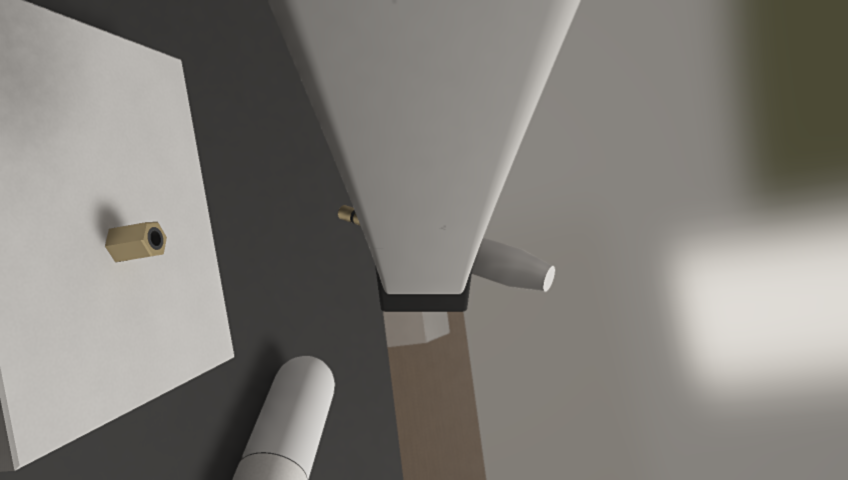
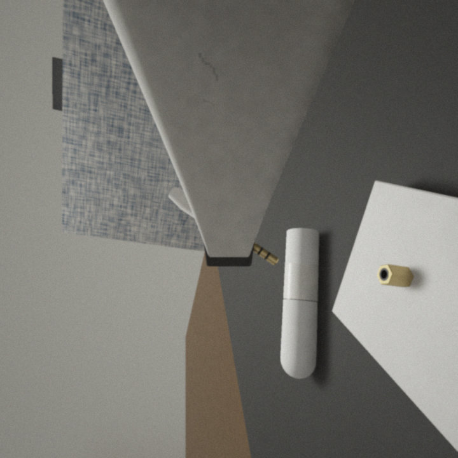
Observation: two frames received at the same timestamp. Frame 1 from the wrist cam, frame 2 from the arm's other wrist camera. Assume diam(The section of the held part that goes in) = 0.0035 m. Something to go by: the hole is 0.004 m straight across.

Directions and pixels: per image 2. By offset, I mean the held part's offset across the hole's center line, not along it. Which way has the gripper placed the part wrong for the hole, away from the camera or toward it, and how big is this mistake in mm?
Away from the camera, 2 mm.
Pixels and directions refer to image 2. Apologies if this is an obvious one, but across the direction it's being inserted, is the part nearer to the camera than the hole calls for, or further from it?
further
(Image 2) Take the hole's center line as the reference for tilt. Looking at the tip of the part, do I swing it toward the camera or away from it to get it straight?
Away
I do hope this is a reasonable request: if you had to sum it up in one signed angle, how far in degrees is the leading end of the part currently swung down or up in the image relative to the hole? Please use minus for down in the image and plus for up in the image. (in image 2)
-26°
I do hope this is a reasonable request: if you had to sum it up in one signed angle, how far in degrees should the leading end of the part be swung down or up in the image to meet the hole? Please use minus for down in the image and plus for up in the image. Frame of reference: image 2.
+26°
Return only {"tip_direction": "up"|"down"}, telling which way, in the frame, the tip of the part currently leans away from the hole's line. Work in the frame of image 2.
{"tip_direction": "down"}
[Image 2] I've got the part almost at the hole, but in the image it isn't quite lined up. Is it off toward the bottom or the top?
bottom
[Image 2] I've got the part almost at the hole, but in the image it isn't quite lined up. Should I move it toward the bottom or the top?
top
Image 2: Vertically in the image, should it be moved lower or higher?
Higher
